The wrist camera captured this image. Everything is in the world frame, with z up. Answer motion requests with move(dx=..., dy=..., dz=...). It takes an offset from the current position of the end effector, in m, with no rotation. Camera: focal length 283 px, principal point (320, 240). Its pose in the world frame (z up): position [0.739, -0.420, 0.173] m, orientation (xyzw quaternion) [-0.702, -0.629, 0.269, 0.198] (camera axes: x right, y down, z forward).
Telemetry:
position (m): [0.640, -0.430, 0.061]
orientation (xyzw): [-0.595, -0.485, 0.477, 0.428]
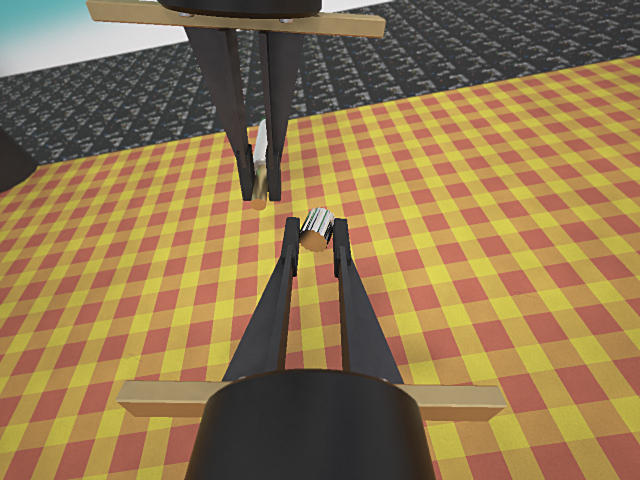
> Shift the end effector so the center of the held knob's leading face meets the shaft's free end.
move(dx=-0.006, dy=-0.033, dz=0.011)
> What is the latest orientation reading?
[-0.595, -0.485, 0.477, 0.428]
